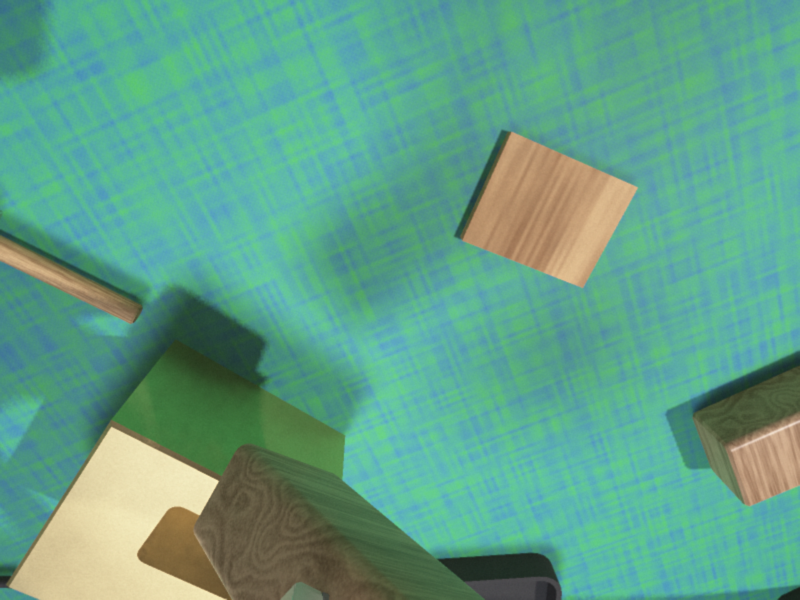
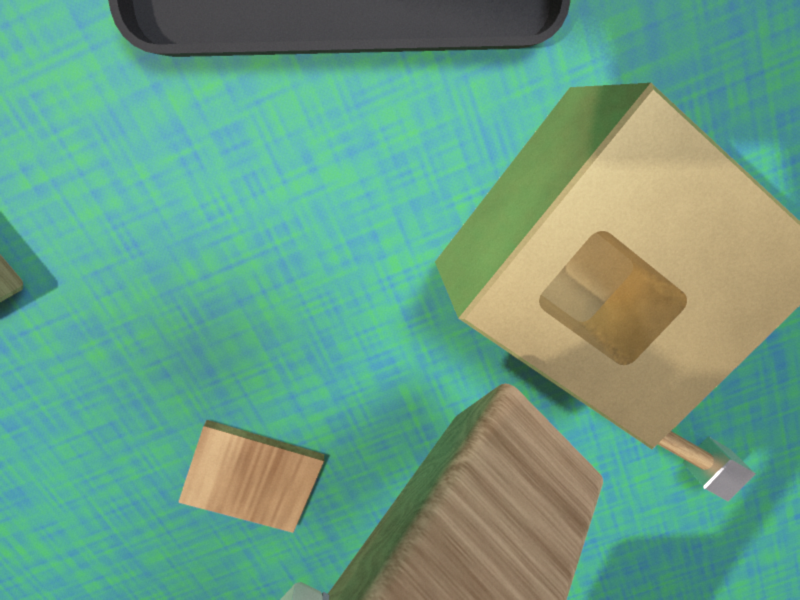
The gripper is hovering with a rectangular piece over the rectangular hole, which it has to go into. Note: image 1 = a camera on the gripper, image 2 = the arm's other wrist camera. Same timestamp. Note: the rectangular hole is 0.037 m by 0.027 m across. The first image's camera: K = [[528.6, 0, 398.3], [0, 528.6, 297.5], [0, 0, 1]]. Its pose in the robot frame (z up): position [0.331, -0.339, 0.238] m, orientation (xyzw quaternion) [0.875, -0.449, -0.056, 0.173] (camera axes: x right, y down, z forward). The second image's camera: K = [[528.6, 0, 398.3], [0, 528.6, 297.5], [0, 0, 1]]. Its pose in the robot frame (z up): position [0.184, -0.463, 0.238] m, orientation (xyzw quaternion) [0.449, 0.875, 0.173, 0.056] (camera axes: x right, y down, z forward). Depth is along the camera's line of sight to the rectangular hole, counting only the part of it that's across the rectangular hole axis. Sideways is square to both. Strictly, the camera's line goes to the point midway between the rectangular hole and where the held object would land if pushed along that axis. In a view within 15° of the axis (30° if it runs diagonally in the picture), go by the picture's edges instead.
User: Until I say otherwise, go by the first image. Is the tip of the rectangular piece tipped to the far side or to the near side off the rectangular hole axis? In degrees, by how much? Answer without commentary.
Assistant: 20° to the far side

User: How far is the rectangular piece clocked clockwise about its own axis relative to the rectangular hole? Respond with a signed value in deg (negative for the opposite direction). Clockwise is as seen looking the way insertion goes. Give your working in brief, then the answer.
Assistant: Across its tip, its midline runs from (248, 542) to (291, 461)
Matched to the rectangular hole, that would run from (249, 542) to (290, 461)
So it's rolled about 2° clockwise
Final answer: +2

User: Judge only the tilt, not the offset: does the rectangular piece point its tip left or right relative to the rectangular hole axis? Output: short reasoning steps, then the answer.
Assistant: Tip at (270, 501)
30 mm back along its center line: (323, 562)
If it were straight, that would be at (247, 598)
The difference has a component of 63.8 px right
At about 4.43 px/mm, that's 63.8 / 4.43 = 14.4 mm
Its tail end leans asin(14.4 / 30) = 29° that way, so its tip points left
Final answer: left

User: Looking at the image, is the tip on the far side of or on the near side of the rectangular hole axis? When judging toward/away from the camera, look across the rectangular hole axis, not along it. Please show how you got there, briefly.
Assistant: The first image: tip at (270, 501), rectangular hole at (204, 555)
The second image: tip at (525, 446), rectangular hole at (613, 301)
Let g be the gap along the axis, d the offset away from the first image's camera, and s the offset to the right in the first image
s ≈ 13.8 mm
In the first image it looks -16.1 mm out along the axis: 0.74 g + 0.67 d - 0.03 s = -16.1
In the second image it looks 44.4 mm across the axis (down is positive): -0.95 d + 0.32 s = 44.4
Solving: g = 16.9 mm, d = -42.1 mm
Final answer: near side

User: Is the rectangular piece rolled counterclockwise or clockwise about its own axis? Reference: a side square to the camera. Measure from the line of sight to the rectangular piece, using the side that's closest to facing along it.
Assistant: counterclockwise

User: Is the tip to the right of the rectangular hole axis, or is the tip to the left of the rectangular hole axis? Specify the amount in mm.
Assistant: 13.8 mm right
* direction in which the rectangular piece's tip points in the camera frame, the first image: [-0.60, -0.16, 0.78]
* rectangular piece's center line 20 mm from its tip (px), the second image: (498, 499)
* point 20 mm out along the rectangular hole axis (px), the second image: (649, 330)
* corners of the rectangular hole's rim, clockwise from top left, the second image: (600, 224), (693, 299), (626, 369), (533, 303)
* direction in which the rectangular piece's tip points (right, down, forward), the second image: [0.51, -0.42, 0.75]
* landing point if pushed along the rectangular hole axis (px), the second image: (509, 412)
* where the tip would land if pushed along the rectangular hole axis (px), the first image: (279, 462)
